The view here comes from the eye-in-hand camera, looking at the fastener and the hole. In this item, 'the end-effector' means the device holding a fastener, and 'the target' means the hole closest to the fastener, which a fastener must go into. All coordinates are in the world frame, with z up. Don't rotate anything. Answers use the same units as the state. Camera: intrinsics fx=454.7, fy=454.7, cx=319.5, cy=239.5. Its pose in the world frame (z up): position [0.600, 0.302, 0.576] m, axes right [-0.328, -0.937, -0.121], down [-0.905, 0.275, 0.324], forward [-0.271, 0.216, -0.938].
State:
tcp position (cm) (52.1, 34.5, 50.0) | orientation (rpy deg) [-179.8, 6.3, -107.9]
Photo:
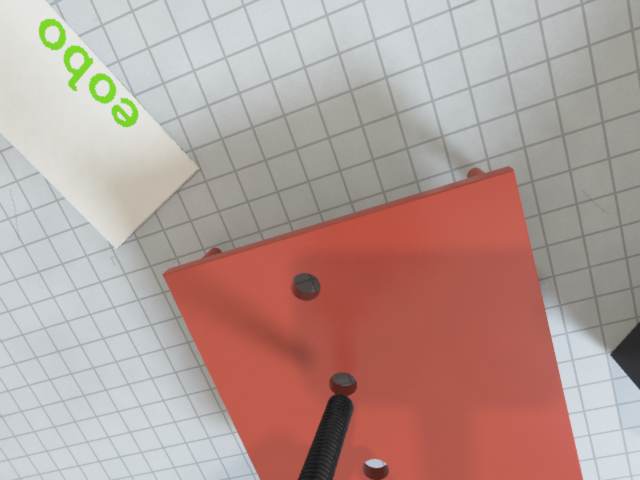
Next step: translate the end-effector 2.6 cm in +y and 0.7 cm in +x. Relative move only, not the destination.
(0.7, 2.6, 0.0)
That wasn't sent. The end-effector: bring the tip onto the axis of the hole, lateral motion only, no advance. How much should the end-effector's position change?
(0.0, 0.0, 0.0)
